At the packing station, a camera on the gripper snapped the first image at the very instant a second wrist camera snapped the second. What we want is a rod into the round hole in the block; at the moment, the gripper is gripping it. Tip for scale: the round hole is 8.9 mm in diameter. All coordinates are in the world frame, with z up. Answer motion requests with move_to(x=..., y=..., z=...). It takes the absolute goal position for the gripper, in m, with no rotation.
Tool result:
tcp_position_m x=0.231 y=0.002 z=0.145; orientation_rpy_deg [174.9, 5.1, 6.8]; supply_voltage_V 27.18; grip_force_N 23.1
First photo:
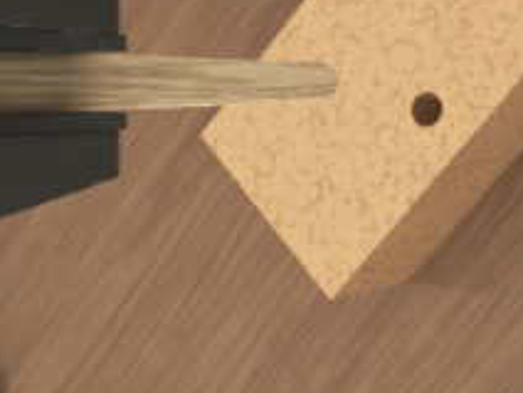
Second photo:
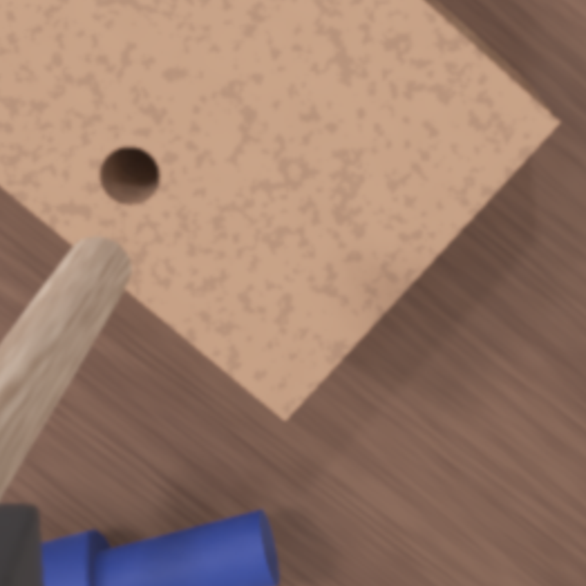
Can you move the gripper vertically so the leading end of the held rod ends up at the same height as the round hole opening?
move_to(x=0.231, y=0.002, z=0.100)
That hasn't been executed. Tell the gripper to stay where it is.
move_to(x=0.231, y=0.002, z=0.145)
